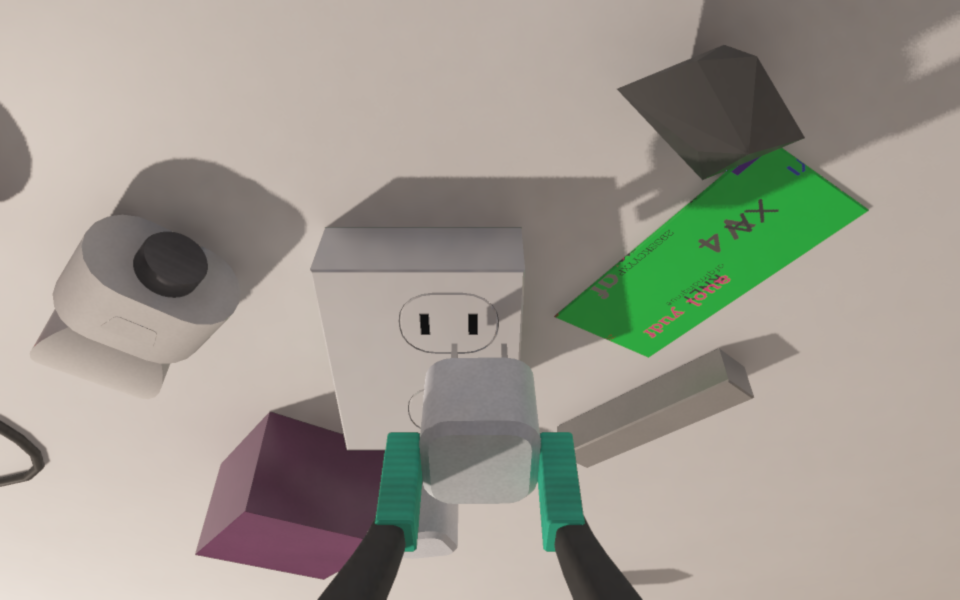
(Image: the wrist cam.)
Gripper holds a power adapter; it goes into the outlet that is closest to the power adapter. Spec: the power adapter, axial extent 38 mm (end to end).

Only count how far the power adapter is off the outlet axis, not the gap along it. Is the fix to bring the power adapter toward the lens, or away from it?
Toward the lens, 3.7 mm.

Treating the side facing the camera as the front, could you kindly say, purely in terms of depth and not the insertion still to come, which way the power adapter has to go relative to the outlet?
Toward the front

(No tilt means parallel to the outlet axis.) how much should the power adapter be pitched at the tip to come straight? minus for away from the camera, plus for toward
+2°

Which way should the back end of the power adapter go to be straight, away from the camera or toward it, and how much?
Away from the camera, 2 degrees.

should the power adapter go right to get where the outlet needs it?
no

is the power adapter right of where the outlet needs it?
yes
